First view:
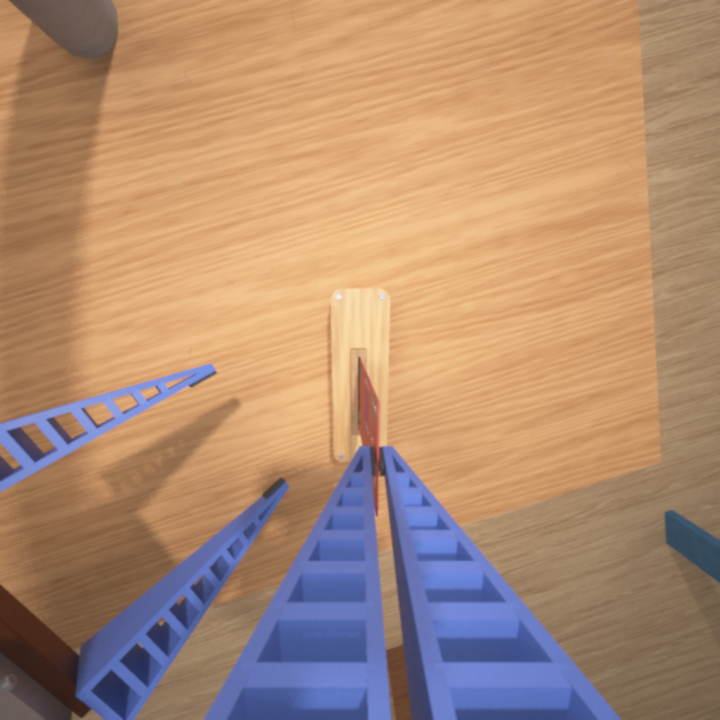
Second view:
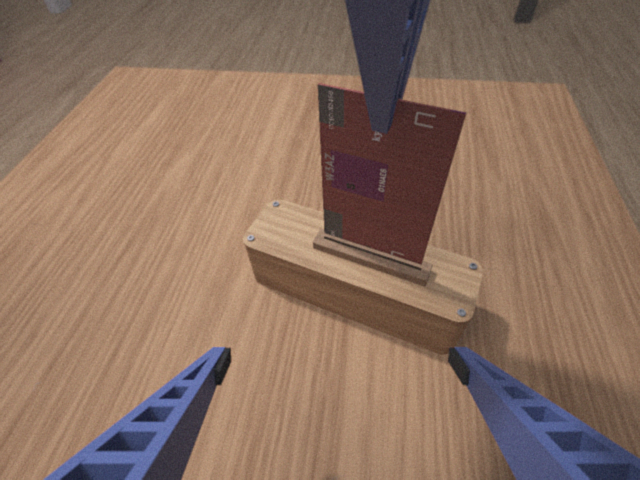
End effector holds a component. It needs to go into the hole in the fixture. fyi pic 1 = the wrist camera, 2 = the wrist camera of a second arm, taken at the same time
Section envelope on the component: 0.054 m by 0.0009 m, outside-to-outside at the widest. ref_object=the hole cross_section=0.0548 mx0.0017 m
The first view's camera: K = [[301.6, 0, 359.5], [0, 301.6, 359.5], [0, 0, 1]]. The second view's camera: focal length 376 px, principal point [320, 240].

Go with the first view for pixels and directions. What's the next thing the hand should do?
It's lined up and straight, so slide it straight in.
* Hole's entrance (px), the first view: [359, 393]
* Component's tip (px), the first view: [359, 395]
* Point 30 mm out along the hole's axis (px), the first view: [363, 409]
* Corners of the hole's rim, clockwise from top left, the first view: [357, 357], [360, 357], [360, 428], [358, 428]
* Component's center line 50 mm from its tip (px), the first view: [368, 426]
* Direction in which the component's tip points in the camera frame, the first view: [-0.09, -0.22, 0.97]
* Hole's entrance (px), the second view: [370, 252]
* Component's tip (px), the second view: [371, 248]
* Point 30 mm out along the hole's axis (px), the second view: [375, 214]
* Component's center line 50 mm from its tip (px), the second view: [379, 175]
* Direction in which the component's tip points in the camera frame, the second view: [0.04, 0.63, 0.78]
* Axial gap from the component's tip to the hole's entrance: 3.7 mm
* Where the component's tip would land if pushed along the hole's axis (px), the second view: [370, 252]
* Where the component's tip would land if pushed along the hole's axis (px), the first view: [359, 393]
